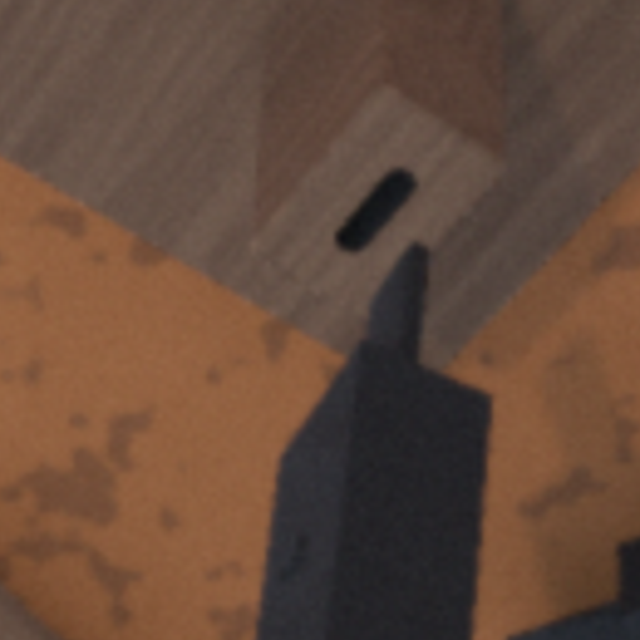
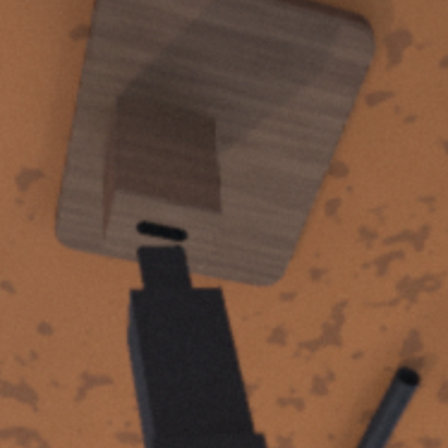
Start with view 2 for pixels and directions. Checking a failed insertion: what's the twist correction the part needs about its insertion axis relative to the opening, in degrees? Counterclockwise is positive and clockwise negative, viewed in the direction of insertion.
-9.5°
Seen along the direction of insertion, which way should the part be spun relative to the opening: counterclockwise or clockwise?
It should be spun clockwise.
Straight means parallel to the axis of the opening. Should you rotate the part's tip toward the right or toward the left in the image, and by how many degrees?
Toward the right, 6.5°
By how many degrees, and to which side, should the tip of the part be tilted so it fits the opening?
6.5° to the right
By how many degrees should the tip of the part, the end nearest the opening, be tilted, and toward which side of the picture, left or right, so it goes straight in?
6.5° to the right
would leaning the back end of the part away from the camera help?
no
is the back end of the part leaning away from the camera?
yes
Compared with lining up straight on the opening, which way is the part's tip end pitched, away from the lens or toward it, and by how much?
Toward the lens, 1.7°
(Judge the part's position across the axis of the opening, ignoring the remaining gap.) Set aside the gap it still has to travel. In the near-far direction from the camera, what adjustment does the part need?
Move it farther from the camera.
